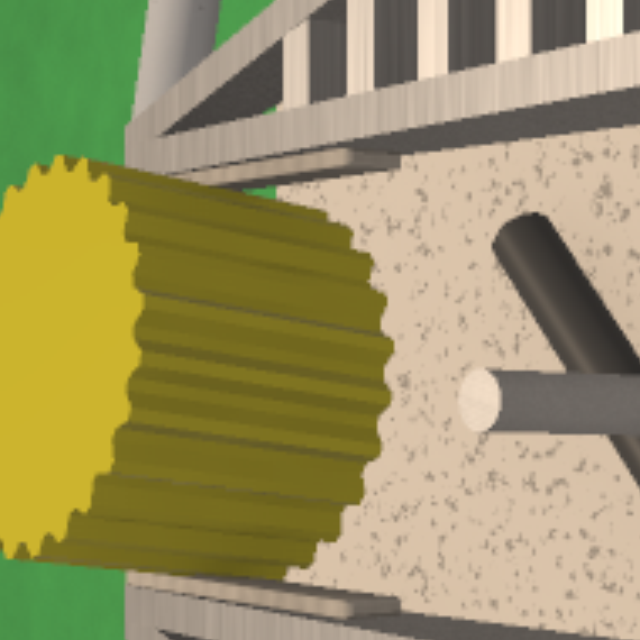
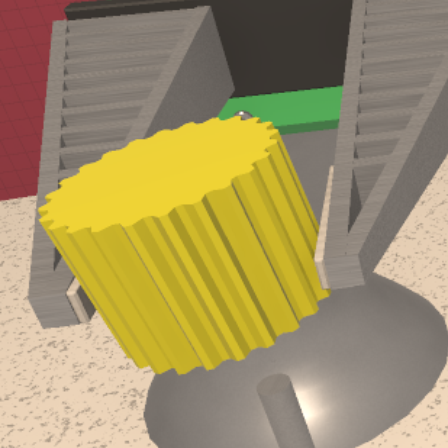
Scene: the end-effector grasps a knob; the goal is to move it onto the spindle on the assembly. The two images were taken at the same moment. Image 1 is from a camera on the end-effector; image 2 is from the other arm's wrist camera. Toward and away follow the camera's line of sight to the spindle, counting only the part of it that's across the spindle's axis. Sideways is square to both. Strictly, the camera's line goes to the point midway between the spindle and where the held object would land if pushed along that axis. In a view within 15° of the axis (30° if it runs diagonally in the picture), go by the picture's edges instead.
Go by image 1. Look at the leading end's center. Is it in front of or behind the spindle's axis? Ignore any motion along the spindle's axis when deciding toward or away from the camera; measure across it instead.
behind
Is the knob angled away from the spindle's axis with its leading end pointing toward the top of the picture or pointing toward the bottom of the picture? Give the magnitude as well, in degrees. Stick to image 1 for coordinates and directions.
6° down
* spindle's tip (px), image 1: (479, 400)
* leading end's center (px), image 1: (273, 393)
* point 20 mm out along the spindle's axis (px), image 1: (271, 393)
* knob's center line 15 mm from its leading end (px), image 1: (104, 367)
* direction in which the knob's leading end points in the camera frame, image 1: [0.84, 0.13, 0.52]
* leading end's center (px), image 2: (233, 303)
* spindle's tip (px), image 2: (273, 384)
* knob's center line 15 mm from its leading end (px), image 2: (183, 209)
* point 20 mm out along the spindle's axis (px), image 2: (231, 274)
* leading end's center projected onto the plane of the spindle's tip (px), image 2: (270, 398)
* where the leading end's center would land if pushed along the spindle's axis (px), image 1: (451, 399)
